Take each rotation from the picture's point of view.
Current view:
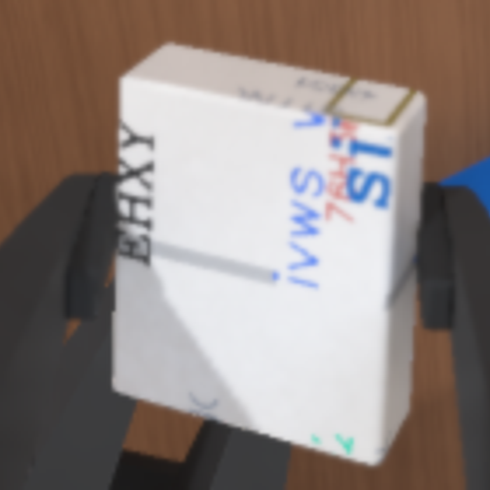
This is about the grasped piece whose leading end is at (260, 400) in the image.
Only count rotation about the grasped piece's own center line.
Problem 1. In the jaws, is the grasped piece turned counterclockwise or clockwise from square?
clockwise
